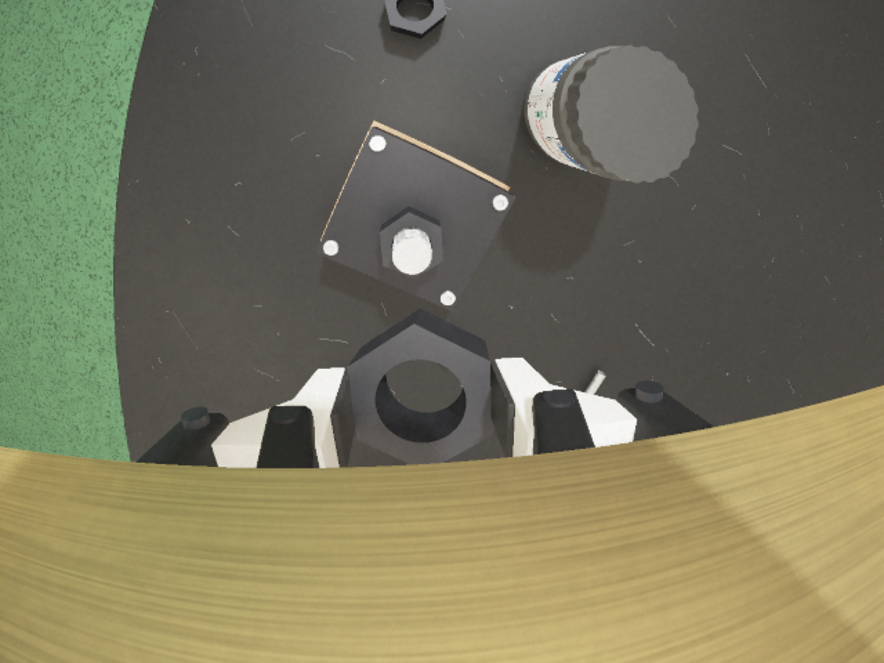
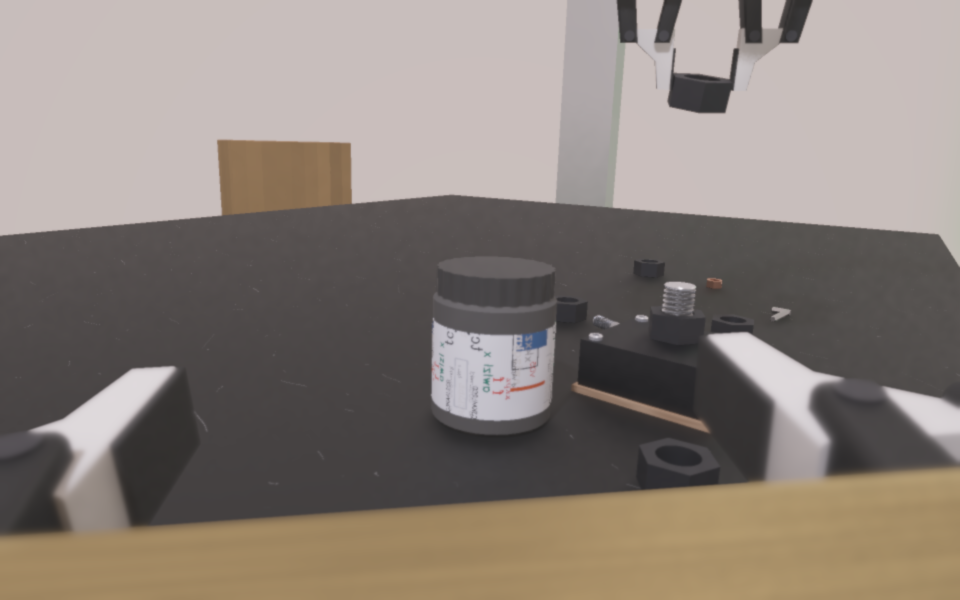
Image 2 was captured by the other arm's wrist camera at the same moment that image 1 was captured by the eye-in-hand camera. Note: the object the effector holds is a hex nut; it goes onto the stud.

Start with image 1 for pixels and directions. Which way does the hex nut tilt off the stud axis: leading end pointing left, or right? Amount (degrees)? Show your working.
Leading end at (425, 376)
10 mm back along its center line: (421, 395)
If it were straight, that would be at (427, 405)
The difference has a component of 5.2 px left
At about 5.25 px/mm, that's 5.2 / 5.25 = 1.0 mm
Its back end leans asin(1.0 / 10) = 6° that way, so its leading end points right
=> 6° right

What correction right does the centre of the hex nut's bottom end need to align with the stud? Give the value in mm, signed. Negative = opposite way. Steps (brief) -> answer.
Leading end at (425, 376), stud at (412, 256)
Gap along the axis ≈ 86.1 mm
Pushed straight on, it lands at (416, 254)
Its miss has a component of 4.7 px right
Scale that way ≈ 2.58 px/mm
Offset = 4.7 / 2.58 = 1.8 mm
=> -1.8

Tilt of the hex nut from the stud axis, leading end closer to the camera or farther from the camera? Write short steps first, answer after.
Leading end at (425, 376)
10 mm back along its center line: (421, 395)
If it were straight, that would be at (427, 405)
The difference has a component of 9.3 px closer to the camera
At about 4.22 px/mm, that's 9.3 / 4.22 = 2.2 mm
Its back end leans asin(2.2 / 10) = 13° that way, so its leading end points farther from the camera
=> farther

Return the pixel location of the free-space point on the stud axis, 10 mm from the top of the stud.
(412, 264)

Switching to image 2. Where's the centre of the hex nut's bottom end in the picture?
(695, 107)

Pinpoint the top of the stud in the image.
(680, 284)

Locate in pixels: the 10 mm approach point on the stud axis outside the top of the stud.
(682, 265)

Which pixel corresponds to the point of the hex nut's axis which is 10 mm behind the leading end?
(700, 85)

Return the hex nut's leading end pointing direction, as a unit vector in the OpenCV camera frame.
[-0.08, 0.88, 0.46]

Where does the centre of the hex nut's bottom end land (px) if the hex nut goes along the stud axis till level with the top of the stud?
(676, 284)
